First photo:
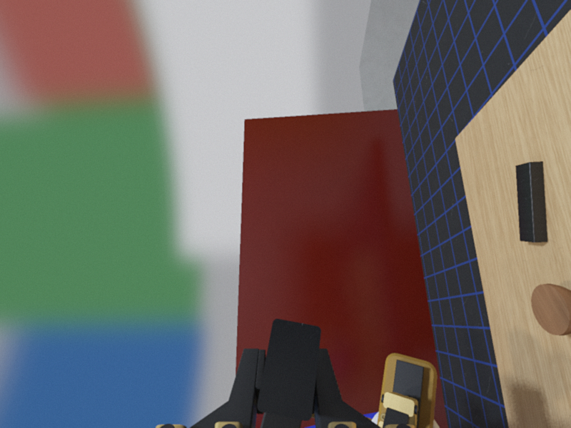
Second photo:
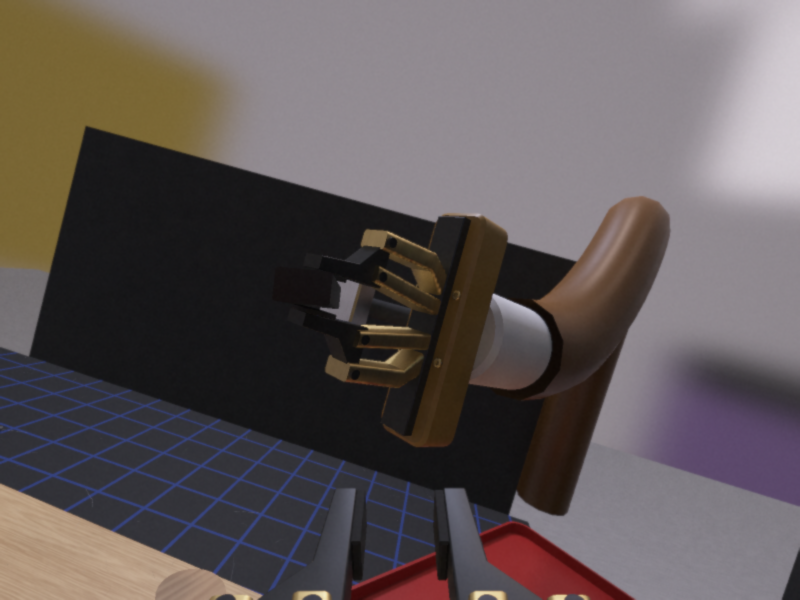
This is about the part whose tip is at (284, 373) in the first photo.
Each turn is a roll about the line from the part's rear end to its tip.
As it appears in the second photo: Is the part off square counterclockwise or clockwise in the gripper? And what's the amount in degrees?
counterclockwise, 10°
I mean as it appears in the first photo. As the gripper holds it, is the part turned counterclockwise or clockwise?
clockwise
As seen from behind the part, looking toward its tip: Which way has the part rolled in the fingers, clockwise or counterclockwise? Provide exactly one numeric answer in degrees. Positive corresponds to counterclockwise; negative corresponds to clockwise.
-10
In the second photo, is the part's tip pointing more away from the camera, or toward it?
toward
